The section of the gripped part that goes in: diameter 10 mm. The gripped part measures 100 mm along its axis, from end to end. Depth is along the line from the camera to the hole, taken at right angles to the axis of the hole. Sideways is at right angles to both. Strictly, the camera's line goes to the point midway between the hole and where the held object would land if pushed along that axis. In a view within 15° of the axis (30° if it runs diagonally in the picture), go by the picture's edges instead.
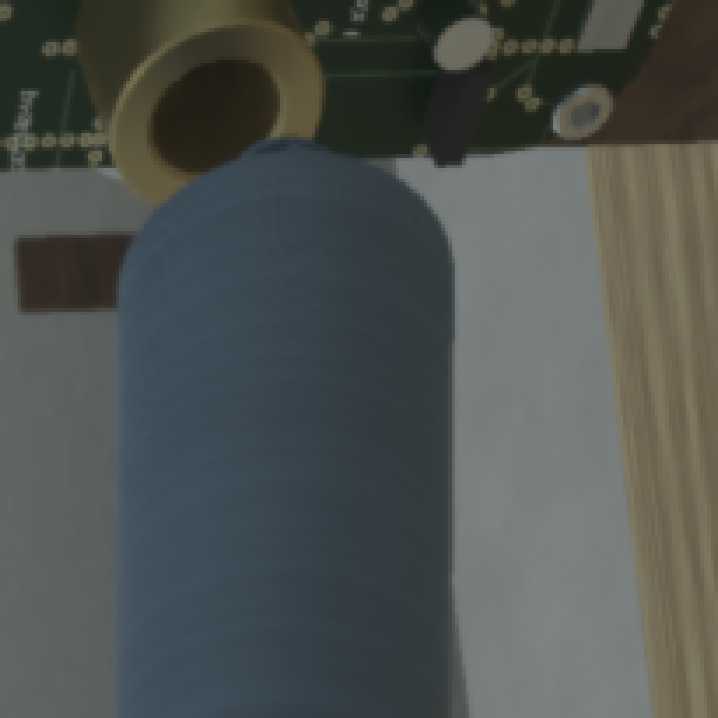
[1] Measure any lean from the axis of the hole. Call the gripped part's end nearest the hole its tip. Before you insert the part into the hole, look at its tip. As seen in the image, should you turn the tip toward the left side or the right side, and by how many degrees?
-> The left side, 12 degrees

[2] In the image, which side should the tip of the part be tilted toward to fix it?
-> Left

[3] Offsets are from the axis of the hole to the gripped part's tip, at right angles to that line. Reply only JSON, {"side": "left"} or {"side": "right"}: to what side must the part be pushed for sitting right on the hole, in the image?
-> {"side": "left"}

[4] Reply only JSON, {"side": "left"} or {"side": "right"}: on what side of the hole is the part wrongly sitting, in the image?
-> {"side": "right"}

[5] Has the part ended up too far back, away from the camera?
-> Yes

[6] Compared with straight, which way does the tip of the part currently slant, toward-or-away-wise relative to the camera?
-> Away from the camera

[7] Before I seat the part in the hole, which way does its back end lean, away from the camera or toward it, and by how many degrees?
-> Toward the camera, by 8 degrees.

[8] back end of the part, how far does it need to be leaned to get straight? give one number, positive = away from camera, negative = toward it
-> +8°
